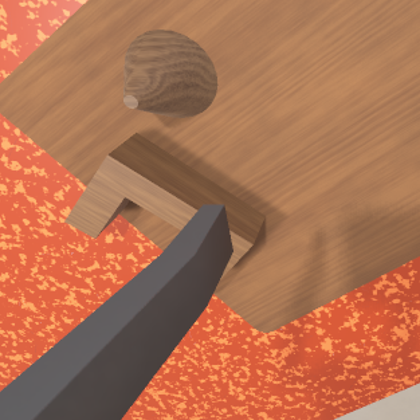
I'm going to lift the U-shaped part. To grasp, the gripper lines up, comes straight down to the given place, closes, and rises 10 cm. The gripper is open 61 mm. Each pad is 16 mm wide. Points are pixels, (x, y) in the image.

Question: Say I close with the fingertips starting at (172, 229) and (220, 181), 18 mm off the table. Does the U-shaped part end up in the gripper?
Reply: Yes
